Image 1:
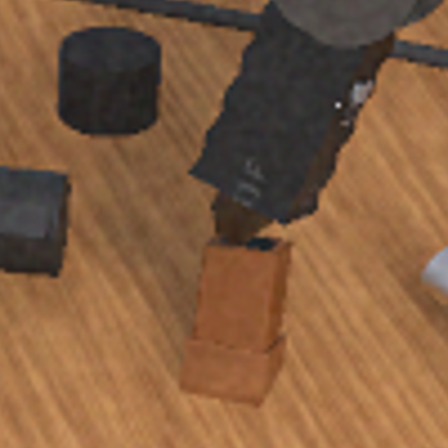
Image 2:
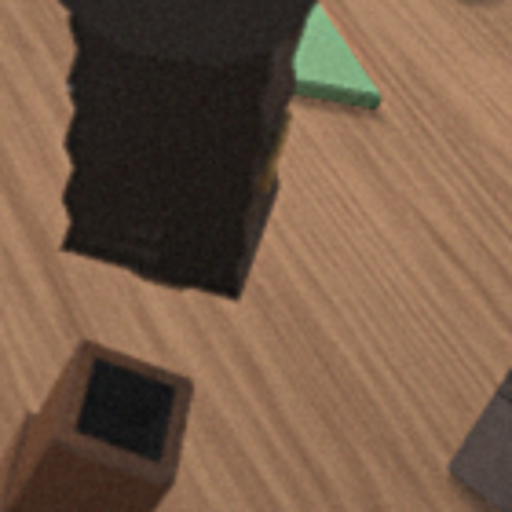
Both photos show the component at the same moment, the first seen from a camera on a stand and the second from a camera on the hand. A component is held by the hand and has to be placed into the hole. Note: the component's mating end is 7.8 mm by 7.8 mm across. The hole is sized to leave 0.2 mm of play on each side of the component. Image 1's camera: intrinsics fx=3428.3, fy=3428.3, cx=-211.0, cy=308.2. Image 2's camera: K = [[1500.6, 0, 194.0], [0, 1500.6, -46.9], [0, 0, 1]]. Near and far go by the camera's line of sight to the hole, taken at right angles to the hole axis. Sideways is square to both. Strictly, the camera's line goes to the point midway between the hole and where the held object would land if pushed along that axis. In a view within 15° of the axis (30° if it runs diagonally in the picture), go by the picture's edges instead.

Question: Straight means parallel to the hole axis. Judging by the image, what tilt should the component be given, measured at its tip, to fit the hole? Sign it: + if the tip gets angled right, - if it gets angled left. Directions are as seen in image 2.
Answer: -16°
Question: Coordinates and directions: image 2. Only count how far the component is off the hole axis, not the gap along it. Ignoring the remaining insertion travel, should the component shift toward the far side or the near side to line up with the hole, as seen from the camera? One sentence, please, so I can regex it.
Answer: It should shift toward the near side.
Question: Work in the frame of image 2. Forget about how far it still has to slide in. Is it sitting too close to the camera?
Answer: No
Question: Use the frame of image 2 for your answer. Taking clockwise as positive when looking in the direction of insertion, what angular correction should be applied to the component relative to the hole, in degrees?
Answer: -8°
